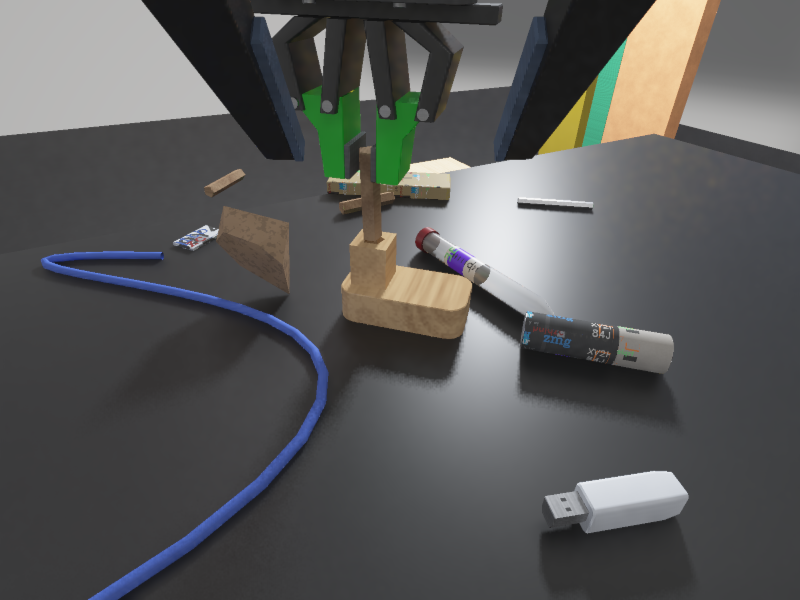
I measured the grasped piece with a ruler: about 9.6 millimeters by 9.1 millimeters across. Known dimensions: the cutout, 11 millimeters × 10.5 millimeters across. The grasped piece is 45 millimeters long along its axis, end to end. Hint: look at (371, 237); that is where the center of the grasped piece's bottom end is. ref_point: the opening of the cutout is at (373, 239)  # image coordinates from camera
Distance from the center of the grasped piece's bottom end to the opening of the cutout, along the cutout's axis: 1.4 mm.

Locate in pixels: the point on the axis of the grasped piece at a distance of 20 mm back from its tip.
(370, 201)

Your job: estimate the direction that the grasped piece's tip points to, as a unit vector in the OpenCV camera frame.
[0.00, 0.77, 0.64]

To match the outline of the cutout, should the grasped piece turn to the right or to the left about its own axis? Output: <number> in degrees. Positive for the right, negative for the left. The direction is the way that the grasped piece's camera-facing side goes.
-1

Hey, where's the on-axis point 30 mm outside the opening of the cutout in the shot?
(373, 181)

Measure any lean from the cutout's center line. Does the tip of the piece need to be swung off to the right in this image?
No.

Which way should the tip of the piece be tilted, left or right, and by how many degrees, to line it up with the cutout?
Left, 2 degrees

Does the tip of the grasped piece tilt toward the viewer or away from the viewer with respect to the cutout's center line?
away

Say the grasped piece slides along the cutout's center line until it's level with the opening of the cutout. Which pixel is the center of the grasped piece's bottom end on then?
(371, 239)

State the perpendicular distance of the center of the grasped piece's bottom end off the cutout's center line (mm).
1.0 mm
